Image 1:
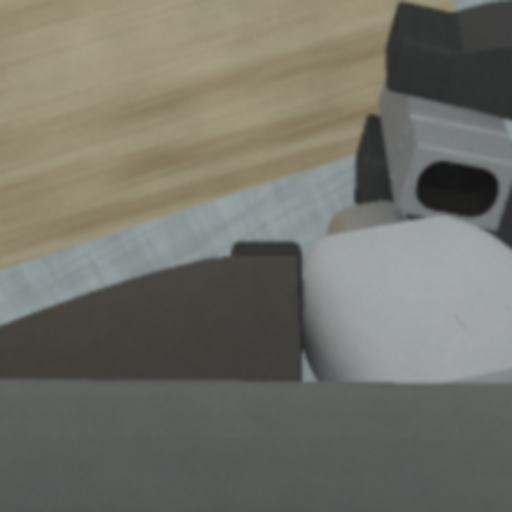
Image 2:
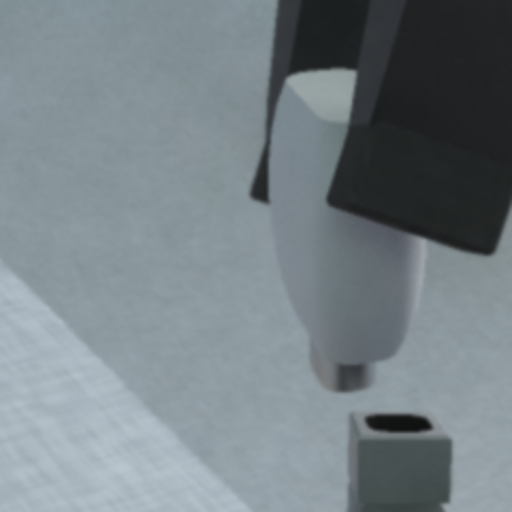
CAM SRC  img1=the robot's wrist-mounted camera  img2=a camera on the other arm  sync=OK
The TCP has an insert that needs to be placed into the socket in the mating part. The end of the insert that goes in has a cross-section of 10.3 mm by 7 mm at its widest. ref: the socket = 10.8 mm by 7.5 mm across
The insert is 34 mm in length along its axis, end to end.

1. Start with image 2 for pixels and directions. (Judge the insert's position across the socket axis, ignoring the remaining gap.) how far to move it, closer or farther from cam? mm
closer, 10.7 mm

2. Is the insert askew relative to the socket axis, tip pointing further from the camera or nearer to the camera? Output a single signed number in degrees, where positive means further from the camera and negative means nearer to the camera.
19

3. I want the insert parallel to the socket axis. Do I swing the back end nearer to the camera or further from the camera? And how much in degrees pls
19° further

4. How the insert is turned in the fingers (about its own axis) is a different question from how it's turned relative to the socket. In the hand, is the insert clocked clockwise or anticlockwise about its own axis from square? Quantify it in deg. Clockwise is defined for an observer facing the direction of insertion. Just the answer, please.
1° clockwise

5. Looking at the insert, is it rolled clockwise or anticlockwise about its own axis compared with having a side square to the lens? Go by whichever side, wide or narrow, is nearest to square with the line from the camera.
anticlockwise

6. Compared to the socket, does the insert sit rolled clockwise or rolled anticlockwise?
anticlockwise

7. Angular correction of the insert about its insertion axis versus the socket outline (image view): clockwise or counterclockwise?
clockwise

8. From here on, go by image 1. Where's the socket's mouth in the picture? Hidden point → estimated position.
[457, 189]

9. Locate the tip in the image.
[363, 225]

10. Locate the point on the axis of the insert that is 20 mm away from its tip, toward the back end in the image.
[425, 322]

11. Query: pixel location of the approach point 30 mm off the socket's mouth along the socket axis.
[490, 320]

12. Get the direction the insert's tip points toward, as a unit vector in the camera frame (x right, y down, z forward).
[-0.30, -0.51, 0.80]

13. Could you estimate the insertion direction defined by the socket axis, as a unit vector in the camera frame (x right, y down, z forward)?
[0.00, -0.44, 0.90]

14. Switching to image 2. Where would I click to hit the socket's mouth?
[398, 422]

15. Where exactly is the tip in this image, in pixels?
[342, 373]

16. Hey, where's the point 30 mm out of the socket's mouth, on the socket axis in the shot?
[404, 155]

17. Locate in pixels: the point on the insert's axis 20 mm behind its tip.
[342, 219]

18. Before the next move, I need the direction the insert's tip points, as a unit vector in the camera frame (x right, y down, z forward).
[0.04, 0.86, 0.51]

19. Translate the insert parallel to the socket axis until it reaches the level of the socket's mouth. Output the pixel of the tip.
[342, 403]

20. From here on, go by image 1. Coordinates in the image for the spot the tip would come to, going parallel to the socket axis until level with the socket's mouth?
[362, 210]
